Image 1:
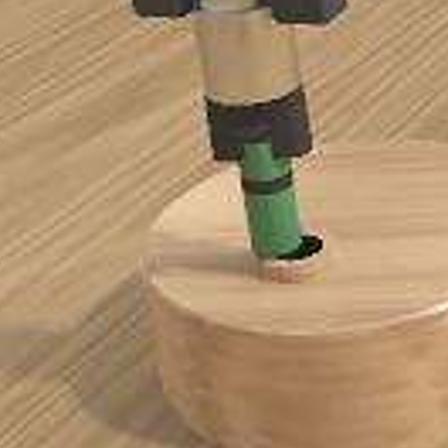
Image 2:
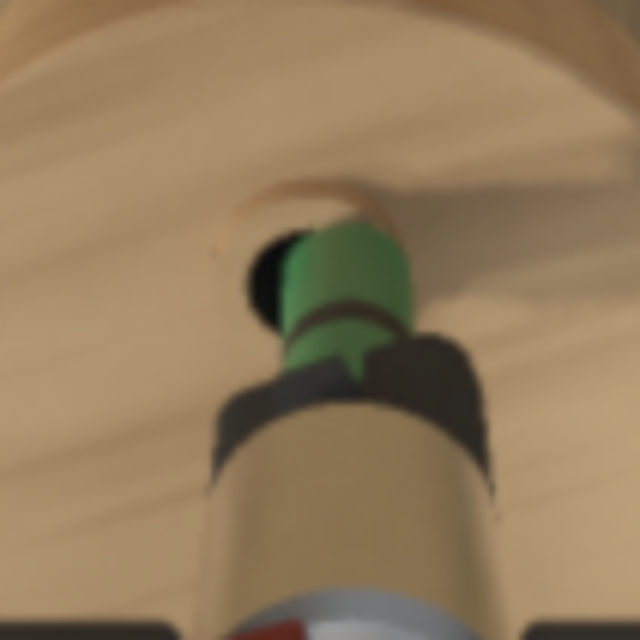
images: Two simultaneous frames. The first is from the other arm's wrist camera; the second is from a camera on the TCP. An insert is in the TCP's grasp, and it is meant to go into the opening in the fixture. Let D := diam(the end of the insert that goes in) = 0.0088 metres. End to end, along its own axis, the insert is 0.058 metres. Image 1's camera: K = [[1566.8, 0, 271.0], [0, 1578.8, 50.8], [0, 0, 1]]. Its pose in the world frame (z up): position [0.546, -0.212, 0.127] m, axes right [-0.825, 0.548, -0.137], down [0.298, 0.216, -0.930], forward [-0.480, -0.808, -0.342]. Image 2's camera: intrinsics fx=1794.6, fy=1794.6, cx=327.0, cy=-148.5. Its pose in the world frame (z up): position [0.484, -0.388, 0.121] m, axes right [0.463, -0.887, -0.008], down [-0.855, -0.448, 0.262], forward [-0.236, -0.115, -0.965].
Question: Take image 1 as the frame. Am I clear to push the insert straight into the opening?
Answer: No. Move the insert 3.1 mm right. Then guide it straight in.
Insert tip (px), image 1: (276, 243)
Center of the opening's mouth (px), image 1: (295, 247)
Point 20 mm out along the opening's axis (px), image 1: (279, 137)
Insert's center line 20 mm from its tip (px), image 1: (260, 133)
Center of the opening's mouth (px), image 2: (310, 287)
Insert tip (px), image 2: (348, 276)
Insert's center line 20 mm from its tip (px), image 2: (349, 442)
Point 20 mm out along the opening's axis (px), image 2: (304, 452)
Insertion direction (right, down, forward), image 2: [0.01, -0.26, 0.96]
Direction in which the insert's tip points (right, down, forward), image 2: [0.01, -0.26, 0.96]
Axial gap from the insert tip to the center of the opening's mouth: 1.1 mm
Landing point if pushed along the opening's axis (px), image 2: (348, 269)
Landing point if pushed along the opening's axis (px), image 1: (277, 249)
